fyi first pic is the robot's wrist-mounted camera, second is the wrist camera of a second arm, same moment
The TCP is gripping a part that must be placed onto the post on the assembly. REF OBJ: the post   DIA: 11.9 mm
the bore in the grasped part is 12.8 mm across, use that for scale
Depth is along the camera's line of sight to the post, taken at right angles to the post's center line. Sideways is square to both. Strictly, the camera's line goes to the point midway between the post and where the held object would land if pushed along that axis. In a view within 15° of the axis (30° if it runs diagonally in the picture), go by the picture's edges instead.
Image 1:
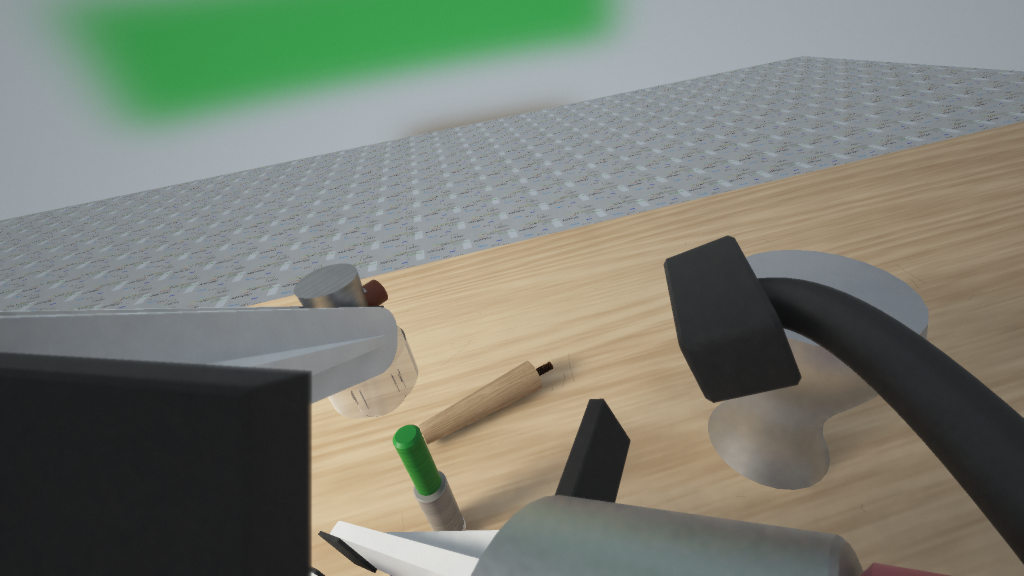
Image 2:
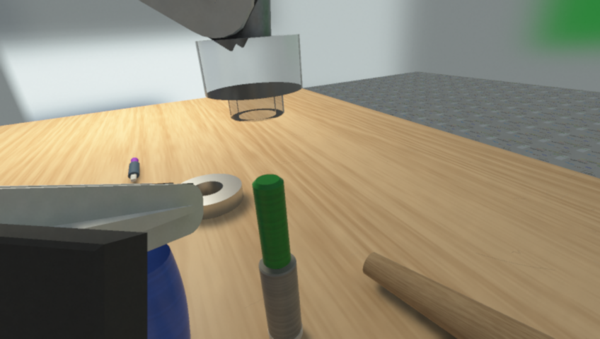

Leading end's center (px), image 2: (257, 114)
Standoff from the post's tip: 24 mm
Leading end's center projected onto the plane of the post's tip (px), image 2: (265, 177)
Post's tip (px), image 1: (405, 434)
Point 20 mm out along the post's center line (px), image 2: (261, 127)
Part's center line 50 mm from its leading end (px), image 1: (331, 291)
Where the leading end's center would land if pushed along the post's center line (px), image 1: (401, 435)
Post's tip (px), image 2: (267, 179)
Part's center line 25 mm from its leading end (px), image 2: (247, 35)
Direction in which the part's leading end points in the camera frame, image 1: [0.14, 0.82, 0.56]
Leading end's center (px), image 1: (383, 397)
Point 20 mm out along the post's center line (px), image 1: (390, 402)
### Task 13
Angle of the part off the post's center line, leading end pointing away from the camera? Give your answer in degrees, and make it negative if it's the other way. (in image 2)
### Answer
0.0
